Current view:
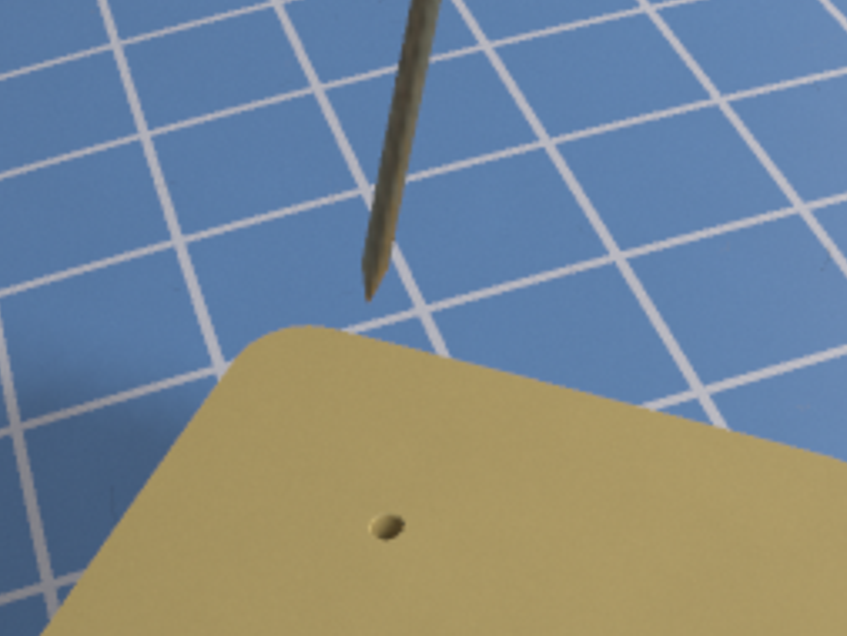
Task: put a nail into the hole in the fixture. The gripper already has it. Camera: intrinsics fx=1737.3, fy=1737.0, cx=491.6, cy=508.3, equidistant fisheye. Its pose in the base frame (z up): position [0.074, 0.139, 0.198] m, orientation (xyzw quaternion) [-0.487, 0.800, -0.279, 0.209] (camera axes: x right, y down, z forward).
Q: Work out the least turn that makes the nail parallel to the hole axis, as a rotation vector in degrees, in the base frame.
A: [-20, -7, 0]
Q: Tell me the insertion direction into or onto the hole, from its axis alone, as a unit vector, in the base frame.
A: [0.00, 0.00, -1.00]
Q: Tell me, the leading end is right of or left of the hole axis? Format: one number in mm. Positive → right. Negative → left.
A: 1.5
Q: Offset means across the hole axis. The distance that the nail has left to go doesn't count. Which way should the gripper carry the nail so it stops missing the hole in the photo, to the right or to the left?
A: It should carry it to the left.
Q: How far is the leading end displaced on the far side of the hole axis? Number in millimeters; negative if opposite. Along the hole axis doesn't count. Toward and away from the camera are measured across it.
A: 0.1
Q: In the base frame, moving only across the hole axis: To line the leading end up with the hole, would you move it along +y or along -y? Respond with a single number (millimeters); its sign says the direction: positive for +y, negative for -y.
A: 1.5
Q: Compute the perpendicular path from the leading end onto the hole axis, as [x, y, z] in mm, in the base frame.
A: [0.4, 1.5, 0.0]
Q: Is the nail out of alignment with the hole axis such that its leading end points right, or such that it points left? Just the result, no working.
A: left
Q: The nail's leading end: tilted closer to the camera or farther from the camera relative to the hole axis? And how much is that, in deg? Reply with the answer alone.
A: closer, 13°
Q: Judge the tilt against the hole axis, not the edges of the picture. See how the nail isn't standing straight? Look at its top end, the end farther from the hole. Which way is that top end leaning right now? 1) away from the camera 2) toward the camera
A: 1
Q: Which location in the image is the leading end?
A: [368, 302]
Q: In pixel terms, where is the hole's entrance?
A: [386, 526]
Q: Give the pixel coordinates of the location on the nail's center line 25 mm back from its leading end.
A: [424, 10]
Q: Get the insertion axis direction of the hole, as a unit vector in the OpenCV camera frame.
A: [0.06, 0.65, 0.76]
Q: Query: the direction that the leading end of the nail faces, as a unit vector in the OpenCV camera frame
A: [-0.20, 0.82, 0.54]
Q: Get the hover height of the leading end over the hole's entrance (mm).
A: 27.7 mm
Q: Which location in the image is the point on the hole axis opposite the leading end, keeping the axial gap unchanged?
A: [349, 305]
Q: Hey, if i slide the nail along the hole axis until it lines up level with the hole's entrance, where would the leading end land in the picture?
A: [402, 523]
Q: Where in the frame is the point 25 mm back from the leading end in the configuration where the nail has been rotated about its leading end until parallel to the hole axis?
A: [329, 45]
